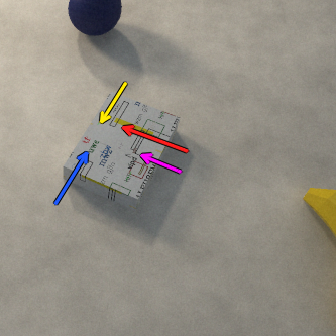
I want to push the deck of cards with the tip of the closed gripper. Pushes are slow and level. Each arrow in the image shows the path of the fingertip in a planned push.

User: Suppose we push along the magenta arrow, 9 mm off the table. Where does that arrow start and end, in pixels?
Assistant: From (179, 171) to (142, 155)

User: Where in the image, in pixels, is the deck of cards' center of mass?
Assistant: (122, 147)

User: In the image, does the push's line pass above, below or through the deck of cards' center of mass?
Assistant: Through it

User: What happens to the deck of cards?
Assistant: It slides along with almost no turn.
